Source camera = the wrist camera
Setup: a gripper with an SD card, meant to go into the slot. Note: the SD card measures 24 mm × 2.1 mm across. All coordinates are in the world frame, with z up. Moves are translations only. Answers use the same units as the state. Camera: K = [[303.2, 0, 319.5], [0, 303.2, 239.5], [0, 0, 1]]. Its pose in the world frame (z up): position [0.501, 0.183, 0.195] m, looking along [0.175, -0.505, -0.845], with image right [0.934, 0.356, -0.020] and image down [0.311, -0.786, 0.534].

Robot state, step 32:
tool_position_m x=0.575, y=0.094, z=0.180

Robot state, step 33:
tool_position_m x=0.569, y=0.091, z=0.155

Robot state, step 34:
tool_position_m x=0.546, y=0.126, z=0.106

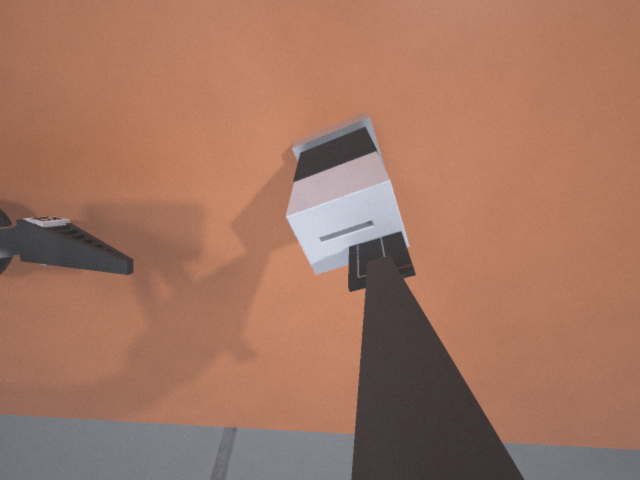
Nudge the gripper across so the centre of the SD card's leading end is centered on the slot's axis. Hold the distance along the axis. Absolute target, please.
x=0.532, y=0.125, z=0.106

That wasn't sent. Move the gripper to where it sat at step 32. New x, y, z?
x=0.575, y=0.094, z=0.180

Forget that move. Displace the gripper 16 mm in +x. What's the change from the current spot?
x=0.016, y=0.000, z=0.000
